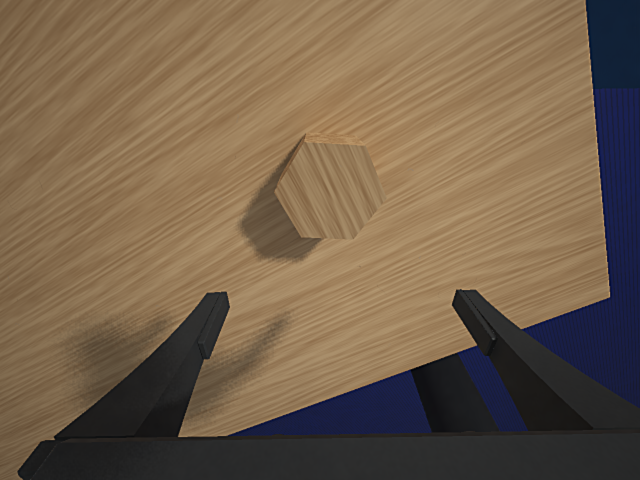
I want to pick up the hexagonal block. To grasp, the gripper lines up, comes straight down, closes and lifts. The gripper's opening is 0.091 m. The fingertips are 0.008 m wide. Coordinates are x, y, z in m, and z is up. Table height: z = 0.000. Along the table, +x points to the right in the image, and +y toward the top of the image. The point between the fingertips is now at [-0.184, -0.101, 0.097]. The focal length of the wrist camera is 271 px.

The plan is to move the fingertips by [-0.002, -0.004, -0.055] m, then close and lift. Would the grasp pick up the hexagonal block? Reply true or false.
false
